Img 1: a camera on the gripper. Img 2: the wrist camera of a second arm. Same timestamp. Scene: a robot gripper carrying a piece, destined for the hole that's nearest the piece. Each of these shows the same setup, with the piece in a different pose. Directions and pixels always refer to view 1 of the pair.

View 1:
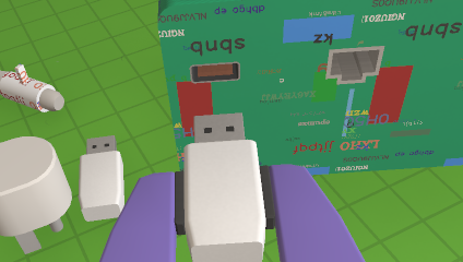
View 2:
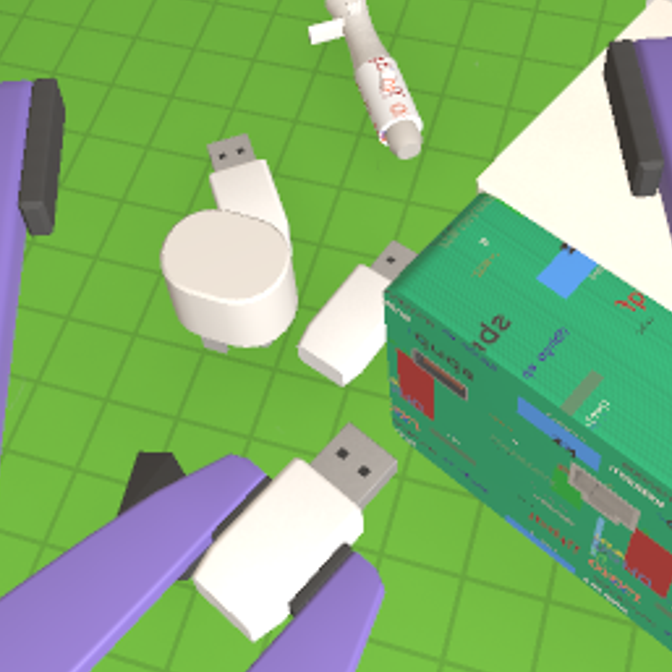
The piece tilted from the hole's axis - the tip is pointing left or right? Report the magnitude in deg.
0°
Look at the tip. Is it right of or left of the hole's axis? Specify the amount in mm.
0 mm
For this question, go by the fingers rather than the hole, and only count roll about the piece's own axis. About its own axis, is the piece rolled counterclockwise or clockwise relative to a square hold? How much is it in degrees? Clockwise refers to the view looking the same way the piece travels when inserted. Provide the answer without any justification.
0°
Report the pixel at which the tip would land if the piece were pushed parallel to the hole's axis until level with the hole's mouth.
(215, 72)
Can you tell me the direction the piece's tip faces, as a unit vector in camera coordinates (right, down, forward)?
[-0.03, -0.78, 0.63]

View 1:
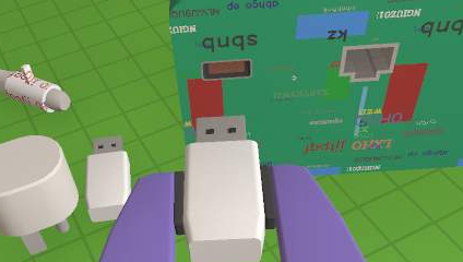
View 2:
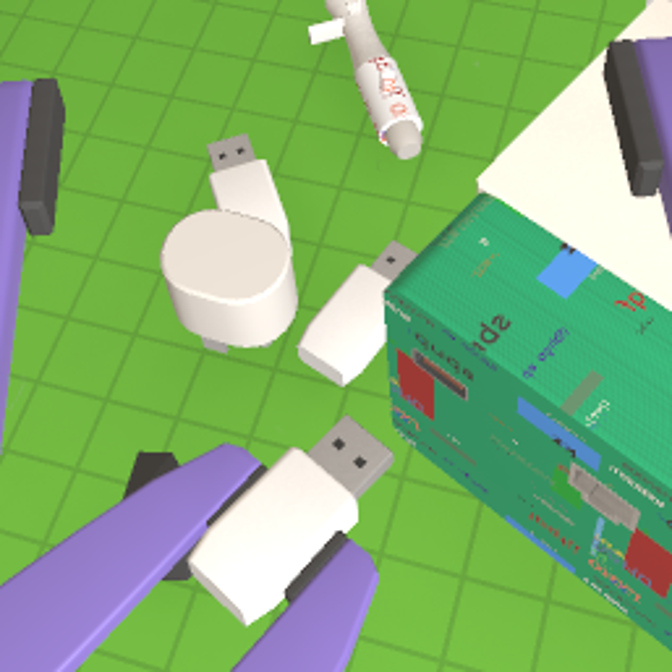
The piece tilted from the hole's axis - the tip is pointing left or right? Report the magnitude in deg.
1° right
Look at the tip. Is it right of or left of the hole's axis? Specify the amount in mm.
3 mm left
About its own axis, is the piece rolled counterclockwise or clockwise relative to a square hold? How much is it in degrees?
0°
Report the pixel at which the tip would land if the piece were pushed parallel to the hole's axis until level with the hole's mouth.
(217, 79)
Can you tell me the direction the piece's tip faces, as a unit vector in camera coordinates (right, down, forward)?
[-0.01, -0.75, 0.67]
